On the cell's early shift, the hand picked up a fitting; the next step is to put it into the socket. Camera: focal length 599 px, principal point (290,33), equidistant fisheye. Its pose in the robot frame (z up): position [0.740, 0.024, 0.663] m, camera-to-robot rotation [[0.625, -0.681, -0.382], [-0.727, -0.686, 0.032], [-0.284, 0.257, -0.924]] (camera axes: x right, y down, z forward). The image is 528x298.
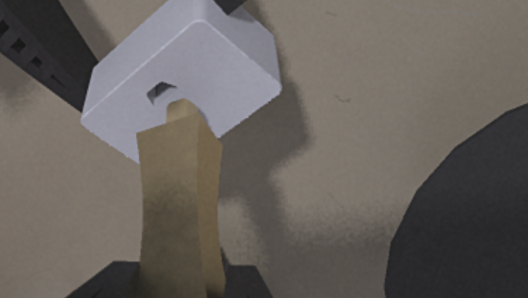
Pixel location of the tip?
(179,104)

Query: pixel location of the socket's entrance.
(160,92)

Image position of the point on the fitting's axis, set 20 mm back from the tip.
(180,195)

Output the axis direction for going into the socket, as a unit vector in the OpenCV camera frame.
[-0.10, -0.56, 0.82]

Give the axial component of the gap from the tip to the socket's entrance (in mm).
2.1 mm

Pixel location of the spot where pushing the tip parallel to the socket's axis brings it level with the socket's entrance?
(180,97)

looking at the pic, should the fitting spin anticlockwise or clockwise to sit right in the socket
anticlockwise

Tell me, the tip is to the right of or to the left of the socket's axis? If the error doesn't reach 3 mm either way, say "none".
right

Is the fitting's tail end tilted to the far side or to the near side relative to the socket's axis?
far side

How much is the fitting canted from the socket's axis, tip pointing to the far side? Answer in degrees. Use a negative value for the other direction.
-5.4

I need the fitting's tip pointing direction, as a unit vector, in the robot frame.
[0.06, 0.56, -0.83]

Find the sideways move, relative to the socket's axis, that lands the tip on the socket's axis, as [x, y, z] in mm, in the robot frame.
[-1.2, 3.2, 1.8]

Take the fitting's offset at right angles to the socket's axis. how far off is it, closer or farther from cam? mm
farther, 0.7 mm

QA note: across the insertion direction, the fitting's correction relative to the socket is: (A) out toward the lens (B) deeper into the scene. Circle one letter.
A

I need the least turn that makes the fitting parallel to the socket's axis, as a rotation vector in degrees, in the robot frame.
[-5, 3, 2]
